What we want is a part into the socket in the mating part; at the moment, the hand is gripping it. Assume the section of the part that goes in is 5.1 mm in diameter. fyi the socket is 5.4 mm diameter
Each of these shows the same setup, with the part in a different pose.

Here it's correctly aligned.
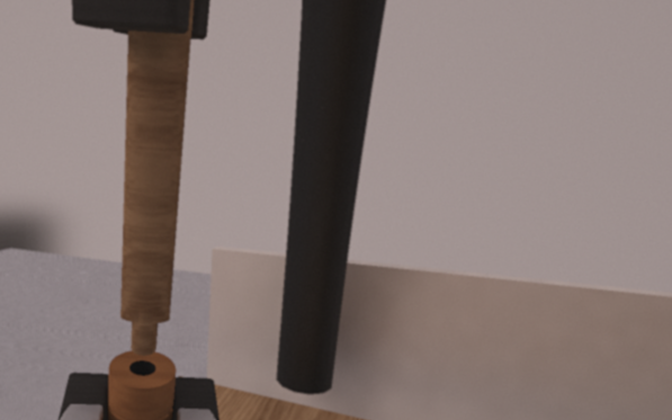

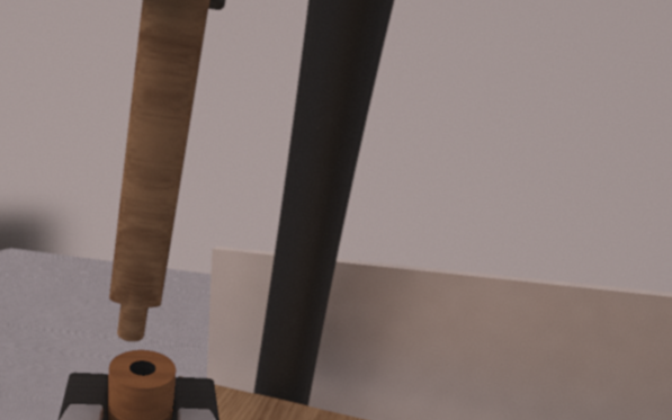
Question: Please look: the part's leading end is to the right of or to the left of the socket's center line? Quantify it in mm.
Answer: 3 mm left
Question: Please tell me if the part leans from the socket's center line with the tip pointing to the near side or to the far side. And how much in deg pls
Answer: 1° to the near side
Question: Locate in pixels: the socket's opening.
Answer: (142, 367)

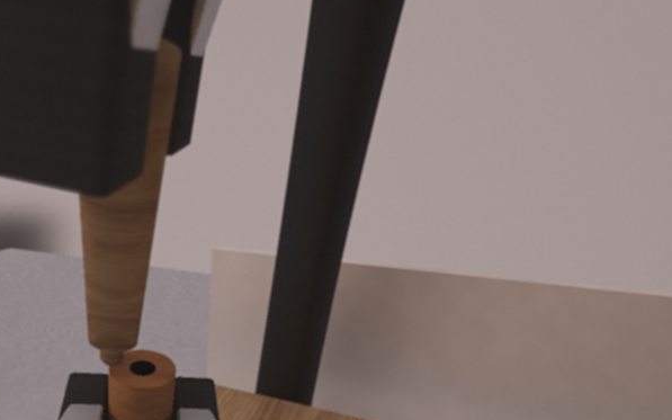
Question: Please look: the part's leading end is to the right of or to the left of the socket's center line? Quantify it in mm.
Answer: 6 mm left
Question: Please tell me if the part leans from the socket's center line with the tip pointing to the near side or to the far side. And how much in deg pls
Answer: 35° to the far side
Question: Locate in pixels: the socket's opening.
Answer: (142, 367)

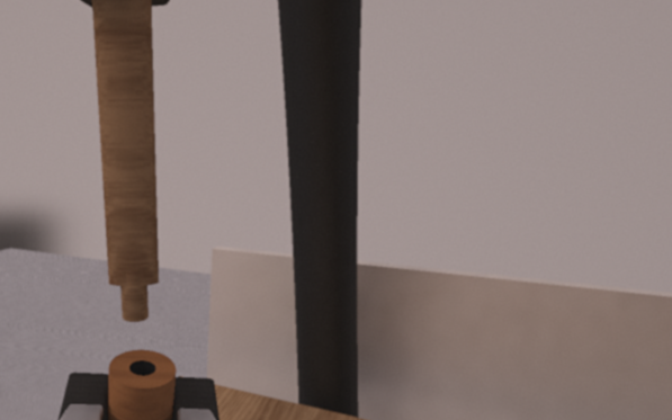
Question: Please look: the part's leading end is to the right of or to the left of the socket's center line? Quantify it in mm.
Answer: 2 mm left
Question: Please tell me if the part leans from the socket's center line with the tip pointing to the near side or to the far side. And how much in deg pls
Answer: 8° to the near side
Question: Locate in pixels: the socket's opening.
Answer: (142, 367)

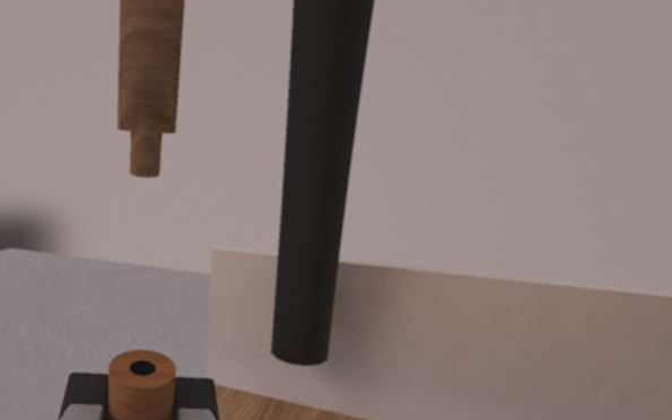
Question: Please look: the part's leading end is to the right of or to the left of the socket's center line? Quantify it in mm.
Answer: 1 mm left
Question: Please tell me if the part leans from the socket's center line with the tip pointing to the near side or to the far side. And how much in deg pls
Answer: 0°
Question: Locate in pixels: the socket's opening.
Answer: (142, 367)

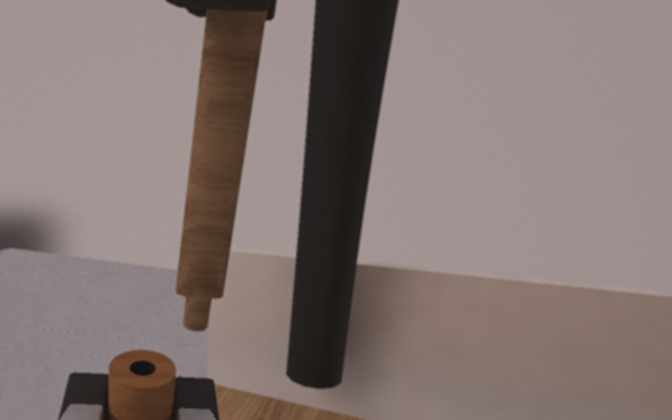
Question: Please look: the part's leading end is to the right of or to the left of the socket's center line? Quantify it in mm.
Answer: 10 mm right
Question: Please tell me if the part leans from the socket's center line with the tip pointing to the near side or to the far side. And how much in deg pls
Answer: 2° to the near side
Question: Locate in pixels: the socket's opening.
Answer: (142, 367)
